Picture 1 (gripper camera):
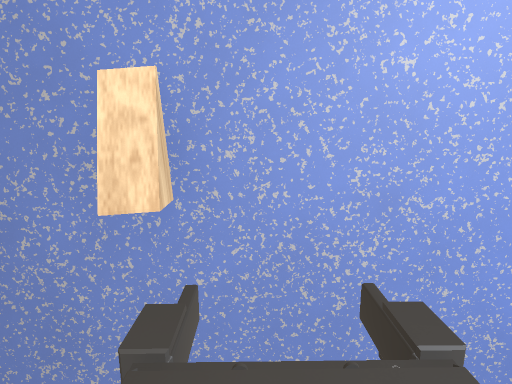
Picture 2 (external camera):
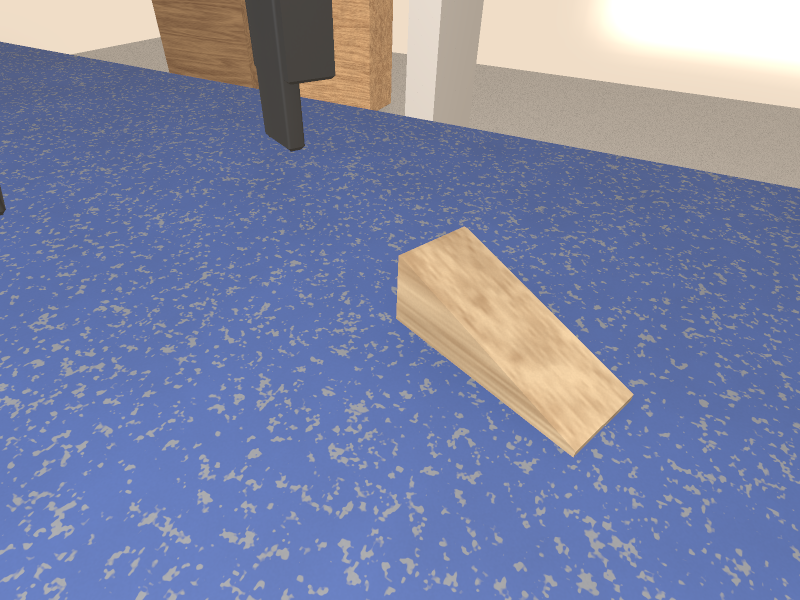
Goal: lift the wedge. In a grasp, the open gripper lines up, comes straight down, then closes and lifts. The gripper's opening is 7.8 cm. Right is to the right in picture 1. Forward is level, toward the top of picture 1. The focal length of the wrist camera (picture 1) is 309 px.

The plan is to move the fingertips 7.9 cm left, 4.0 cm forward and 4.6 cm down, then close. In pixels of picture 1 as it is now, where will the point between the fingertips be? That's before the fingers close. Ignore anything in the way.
(143, 200)

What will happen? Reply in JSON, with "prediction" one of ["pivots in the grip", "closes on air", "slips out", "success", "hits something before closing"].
{"prediction": "success"}

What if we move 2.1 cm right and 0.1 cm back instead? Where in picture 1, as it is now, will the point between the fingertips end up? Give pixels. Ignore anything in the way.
(323, 302)

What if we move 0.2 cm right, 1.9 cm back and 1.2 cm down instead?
(280, 320)

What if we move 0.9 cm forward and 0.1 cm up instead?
(280, 285)

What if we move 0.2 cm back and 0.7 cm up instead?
(280, 312)

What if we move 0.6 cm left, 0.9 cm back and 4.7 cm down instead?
(264, 274)

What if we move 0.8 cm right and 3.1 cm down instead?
(288, 272)

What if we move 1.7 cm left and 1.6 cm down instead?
(244, 284)

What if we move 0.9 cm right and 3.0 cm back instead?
(296, 353)
